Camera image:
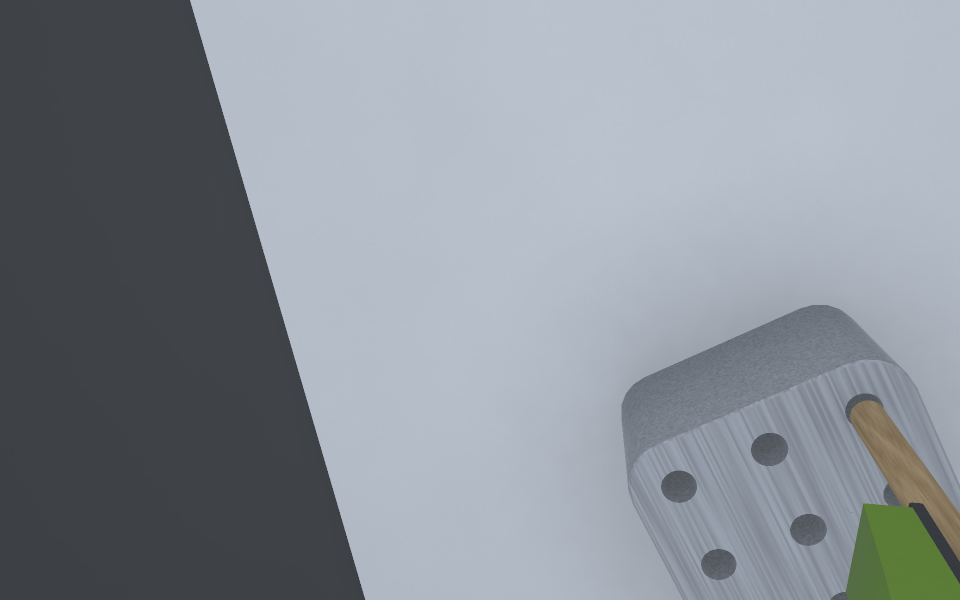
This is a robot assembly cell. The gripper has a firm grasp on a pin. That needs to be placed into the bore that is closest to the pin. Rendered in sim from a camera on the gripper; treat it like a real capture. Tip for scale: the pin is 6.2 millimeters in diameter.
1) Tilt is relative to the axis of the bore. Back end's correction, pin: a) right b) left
a

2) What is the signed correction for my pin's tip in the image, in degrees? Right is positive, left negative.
-3°

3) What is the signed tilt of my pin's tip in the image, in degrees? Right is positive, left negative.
3°
